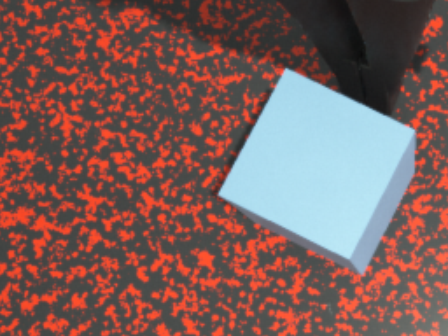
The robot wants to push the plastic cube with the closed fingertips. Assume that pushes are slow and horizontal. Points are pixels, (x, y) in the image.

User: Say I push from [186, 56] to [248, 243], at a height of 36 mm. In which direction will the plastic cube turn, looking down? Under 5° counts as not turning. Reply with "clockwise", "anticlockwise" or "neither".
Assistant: anticlockwise
